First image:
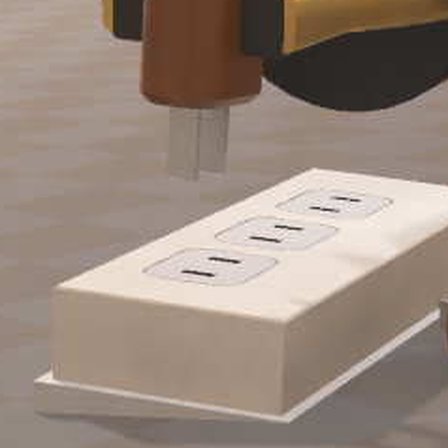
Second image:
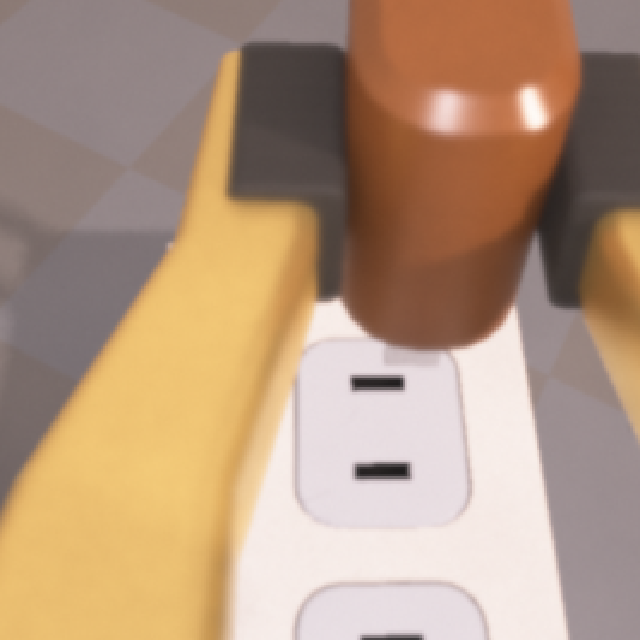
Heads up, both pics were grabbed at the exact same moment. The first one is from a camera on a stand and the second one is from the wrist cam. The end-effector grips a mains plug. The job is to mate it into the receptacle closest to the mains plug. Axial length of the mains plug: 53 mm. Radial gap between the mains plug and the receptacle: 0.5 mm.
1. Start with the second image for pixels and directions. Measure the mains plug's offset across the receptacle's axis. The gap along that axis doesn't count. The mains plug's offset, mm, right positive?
2 mm
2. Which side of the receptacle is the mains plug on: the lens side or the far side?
the far side
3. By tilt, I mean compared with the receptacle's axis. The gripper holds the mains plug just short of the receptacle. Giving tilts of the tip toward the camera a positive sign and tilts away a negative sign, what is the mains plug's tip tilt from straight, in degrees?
-4°
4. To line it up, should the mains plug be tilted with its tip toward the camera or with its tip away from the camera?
Tilt it 4° with its tip toward the camera.
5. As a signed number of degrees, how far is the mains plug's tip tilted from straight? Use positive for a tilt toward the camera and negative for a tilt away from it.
-4°
